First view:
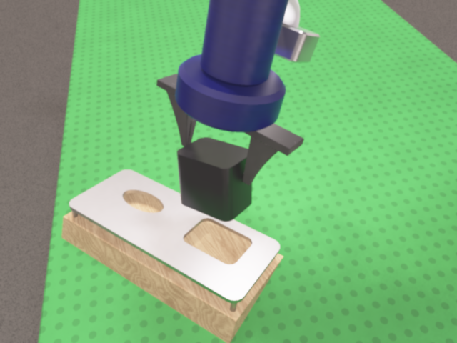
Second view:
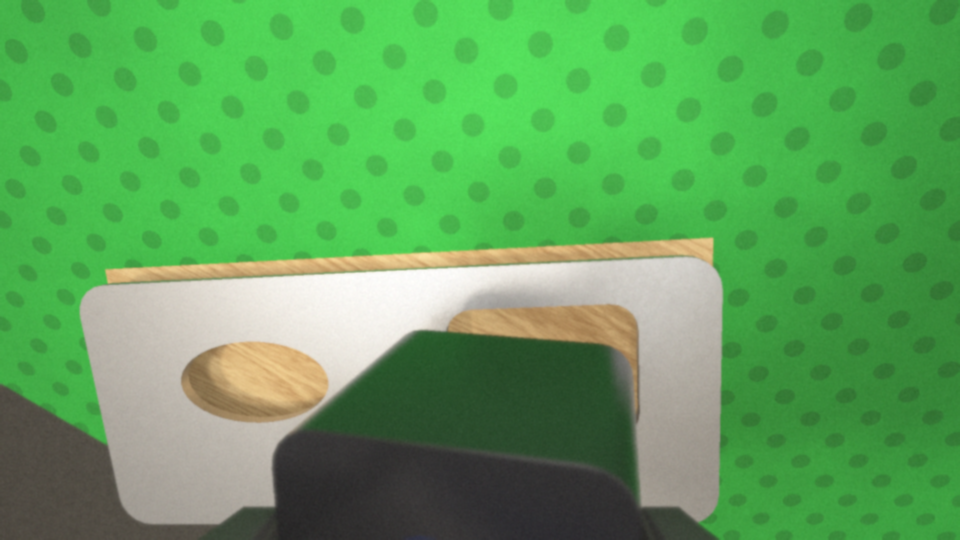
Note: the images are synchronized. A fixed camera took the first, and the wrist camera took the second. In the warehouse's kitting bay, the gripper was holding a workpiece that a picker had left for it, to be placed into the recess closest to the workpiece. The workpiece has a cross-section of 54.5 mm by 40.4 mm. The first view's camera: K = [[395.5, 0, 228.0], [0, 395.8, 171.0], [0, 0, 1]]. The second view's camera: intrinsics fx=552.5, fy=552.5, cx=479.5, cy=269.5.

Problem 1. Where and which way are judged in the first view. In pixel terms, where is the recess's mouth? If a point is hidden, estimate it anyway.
[217, 239]
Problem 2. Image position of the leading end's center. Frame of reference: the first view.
[216, 202]
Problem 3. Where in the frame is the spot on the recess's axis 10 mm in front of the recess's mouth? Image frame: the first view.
[218, 231]
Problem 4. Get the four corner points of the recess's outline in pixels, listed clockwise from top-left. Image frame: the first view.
[179, 239], [205, 215], [255, 240], [232, 267]
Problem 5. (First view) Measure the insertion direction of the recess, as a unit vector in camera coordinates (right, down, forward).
[-0.11, 0.83, 0.55]
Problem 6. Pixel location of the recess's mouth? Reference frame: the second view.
[542, 374]
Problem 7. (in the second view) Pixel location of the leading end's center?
[507, 419]
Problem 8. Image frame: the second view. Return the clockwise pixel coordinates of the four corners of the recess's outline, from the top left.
[443, 310], [638, 302], [640, 438], [454, 440]
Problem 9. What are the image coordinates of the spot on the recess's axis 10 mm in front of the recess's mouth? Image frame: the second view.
[543, 388]
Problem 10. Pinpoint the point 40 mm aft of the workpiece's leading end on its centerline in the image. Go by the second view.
[459, 533]
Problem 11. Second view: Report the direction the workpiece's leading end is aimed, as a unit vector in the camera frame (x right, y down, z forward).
[0.24, -0.20, 0.95]
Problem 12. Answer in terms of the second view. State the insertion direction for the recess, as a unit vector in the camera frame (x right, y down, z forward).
[0.10, -0.20, 0.97]
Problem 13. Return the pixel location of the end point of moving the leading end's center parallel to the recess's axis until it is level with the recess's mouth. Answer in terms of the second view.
[513, 361]
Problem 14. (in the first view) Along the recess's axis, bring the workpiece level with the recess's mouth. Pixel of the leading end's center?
[212, 233]
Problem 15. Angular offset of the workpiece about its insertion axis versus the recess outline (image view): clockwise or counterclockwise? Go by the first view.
clockwise
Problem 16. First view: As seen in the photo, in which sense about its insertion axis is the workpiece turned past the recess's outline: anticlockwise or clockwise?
clockwise
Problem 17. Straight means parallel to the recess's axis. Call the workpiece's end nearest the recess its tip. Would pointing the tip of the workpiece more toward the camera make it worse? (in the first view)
Yes
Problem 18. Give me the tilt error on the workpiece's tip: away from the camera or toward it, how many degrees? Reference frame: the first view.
Toward the camera, 4°
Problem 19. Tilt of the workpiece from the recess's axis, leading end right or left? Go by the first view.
right
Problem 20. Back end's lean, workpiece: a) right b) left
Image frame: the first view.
b
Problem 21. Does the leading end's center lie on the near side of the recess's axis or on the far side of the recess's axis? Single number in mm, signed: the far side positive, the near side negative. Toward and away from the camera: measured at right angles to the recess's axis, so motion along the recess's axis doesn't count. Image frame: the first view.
7.9
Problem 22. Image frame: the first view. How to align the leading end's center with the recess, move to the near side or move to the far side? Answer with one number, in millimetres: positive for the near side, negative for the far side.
7.9
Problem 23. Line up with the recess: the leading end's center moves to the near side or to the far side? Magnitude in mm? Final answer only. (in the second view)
far side, 3.6 mm
